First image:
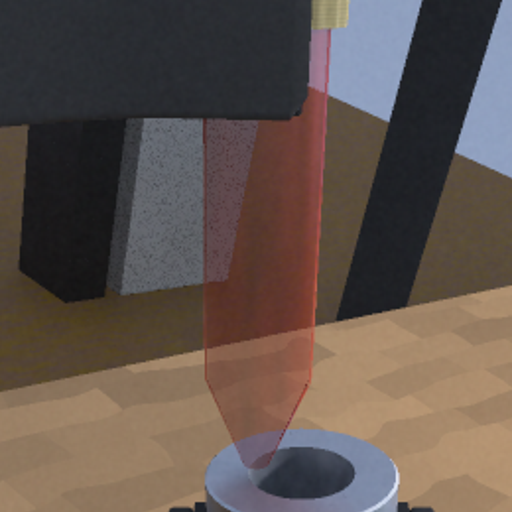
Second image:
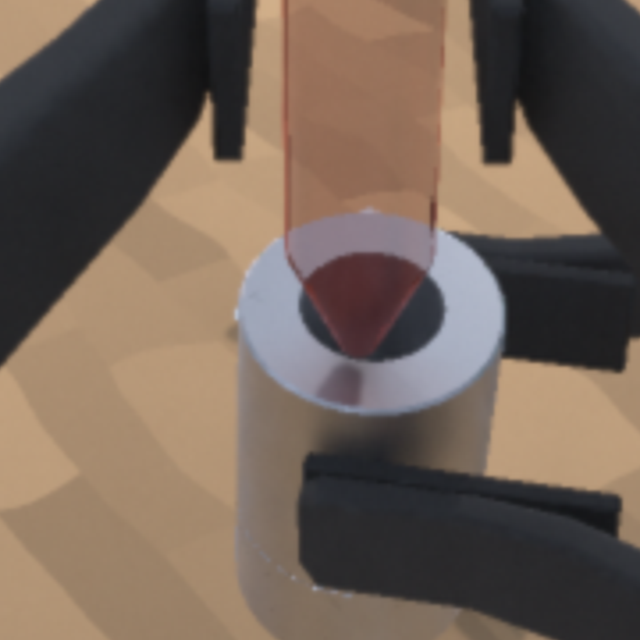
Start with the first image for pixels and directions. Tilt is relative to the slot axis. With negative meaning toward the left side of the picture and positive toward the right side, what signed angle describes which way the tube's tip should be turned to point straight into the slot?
+2.6°
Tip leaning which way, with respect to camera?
Toward the camera.
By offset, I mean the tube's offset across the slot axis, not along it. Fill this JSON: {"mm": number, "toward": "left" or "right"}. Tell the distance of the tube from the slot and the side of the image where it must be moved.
{"mm": 6.7, "toward": "right"}
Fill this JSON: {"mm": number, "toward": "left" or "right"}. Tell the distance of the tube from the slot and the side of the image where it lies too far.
{"mm": 6.7, "toward": "left"}
